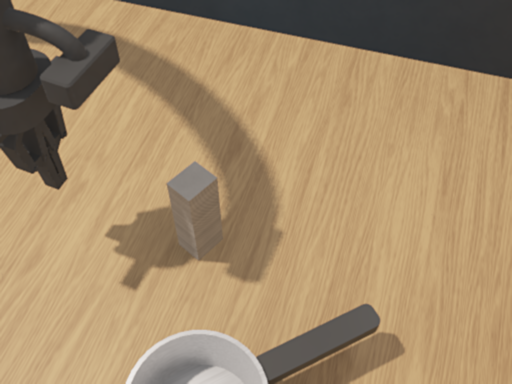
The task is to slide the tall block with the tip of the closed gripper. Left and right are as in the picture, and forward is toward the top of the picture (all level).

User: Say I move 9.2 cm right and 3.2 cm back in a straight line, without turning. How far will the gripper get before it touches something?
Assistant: All the way
